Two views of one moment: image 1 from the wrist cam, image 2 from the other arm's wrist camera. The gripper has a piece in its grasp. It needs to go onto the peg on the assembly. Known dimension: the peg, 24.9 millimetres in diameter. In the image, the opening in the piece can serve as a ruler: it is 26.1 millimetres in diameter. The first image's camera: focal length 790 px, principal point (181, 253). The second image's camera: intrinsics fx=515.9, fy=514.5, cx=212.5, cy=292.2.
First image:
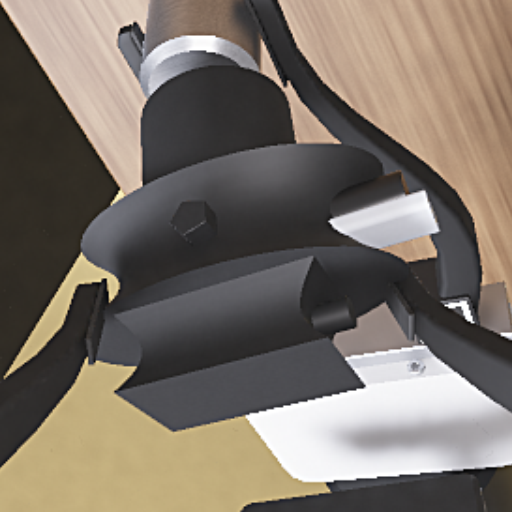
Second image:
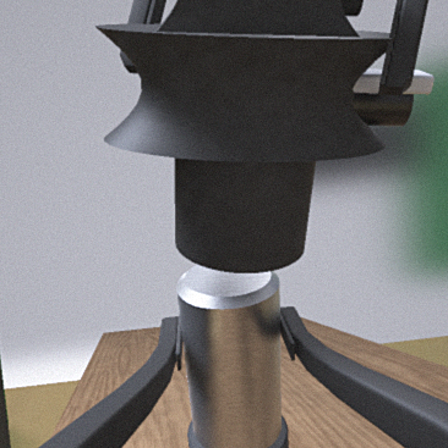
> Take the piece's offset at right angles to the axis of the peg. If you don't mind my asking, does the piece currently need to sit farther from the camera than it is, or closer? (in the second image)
farther

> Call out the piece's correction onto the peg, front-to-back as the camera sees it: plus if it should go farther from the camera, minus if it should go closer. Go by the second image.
+1.1 mm

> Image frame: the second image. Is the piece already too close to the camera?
Yes

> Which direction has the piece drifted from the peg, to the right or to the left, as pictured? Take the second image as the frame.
It has drifted to the right.

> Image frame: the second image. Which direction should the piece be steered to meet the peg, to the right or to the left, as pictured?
It should be steered to the left.

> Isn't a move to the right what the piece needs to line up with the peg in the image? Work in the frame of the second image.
No

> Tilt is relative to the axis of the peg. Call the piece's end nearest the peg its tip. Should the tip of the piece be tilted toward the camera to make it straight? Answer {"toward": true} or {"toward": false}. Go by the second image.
{"toward": true}

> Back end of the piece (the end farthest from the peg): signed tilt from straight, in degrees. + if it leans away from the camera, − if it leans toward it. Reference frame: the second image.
-2°

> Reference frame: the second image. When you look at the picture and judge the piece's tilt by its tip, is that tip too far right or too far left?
The tip is too far left.

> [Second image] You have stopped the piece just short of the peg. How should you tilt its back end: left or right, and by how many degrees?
Left, 6°

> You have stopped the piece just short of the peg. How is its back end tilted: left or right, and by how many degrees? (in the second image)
Right, 6°
